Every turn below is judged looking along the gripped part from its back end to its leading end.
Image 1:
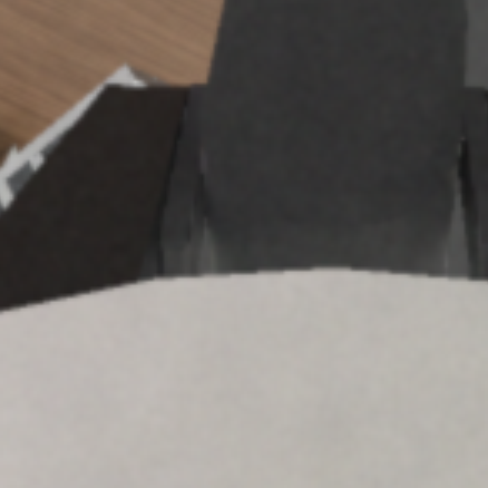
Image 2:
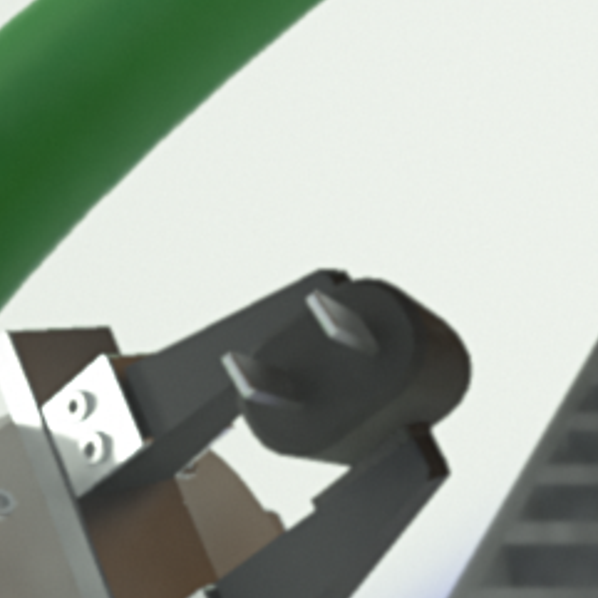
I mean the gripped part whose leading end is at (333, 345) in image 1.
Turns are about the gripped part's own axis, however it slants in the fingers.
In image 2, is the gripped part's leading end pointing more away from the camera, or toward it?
Toward
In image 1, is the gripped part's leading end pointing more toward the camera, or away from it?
Away
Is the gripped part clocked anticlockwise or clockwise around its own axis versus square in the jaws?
Clockwise
